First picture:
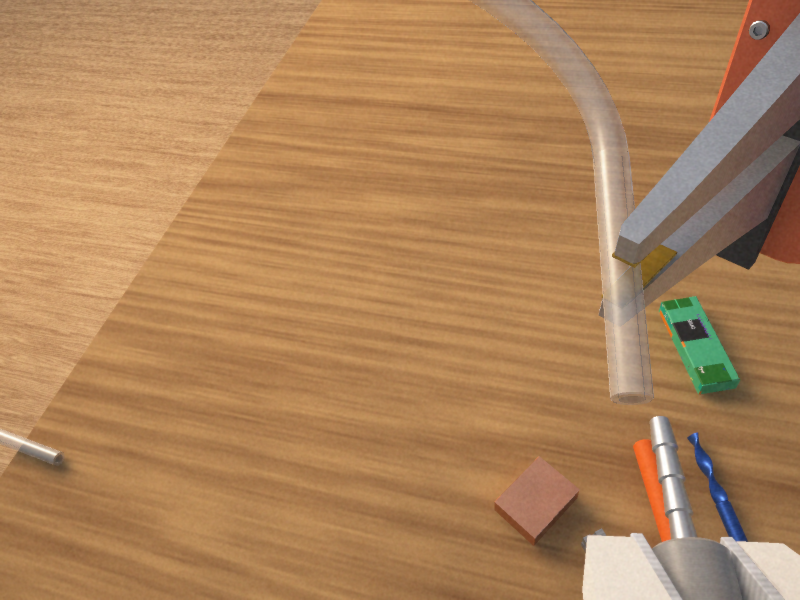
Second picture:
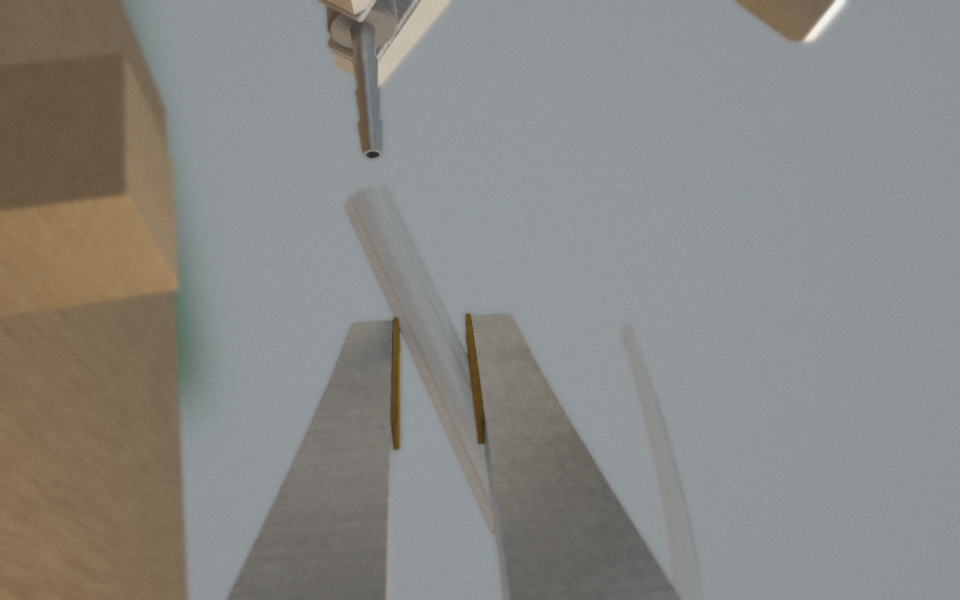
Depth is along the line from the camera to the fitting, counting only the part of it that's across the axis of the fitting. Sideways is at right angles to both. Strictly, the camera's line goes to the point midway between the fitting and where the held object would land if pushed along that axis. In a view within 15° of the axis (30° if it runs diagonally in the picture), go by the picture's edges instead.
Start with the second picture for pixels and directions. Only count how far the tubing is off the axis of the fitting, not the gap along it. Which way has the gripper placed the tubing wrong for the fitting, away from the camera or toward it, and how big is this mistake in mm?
Away from the camera, 3.6 mm.
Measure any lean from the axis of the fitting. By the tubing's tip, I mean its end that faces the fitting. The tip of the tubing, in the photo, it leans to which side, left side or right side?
left
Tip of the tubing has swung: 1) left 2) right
1
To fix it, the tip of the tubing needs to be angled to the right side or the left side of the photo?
It needs to be angled to the right side.
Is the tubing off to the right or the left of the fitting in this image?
The left
